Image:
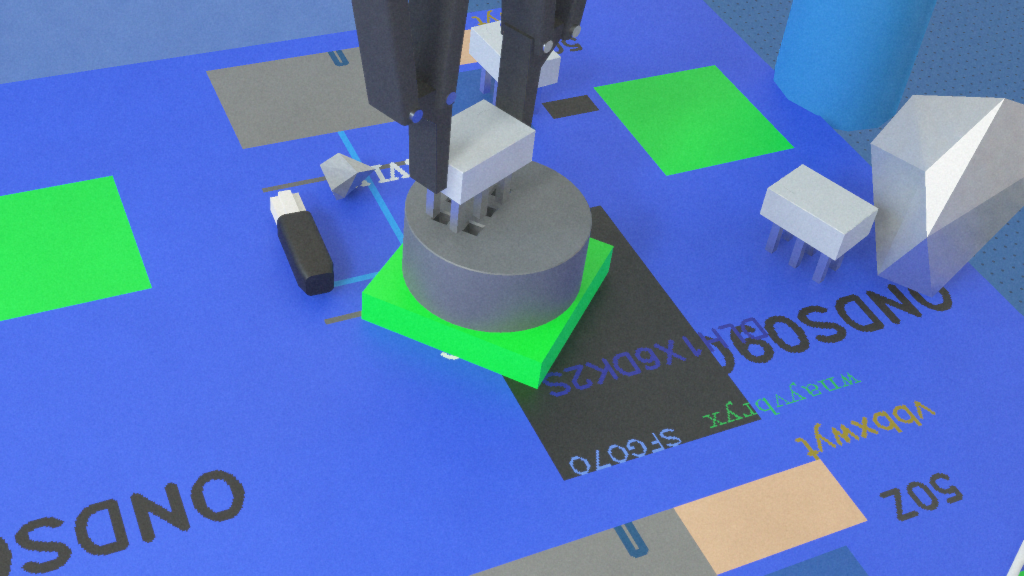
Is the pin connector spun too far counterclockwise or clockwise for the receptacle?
Clockwise
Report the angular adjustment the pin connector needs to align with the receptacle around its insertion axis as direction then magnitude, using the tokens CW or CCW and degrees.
CCW 18
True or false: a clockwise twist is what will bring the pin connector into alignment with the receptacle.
False
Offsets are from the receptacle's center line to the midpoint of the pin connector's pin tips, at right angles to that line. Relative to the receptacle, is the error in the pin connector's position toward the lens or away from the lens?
Toward the lens
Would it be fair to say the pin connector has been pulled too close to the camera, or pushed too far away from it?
pulled
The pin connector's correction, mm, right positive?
1.6 mm
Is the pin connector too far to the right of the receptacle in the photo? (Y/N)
N
